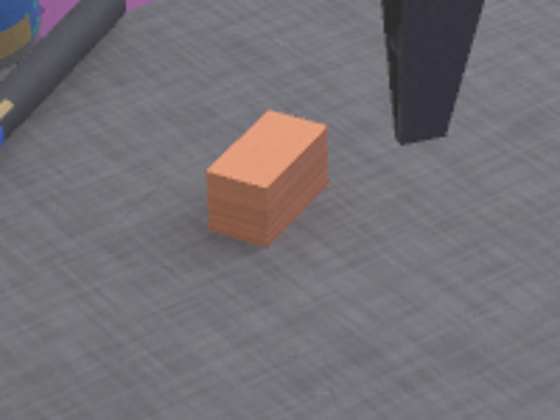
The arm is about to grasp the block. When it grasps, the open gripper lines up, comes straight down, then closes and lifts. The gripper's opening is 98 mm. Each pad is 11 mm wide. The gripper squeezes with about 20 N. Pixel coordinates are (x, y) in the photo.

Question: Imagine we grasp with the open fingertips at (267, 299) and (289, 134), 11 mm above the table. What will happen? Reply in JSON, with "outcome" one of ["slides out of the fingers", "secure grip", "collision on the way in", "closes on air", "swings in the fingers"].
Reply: {"outcome": "secure grip"}
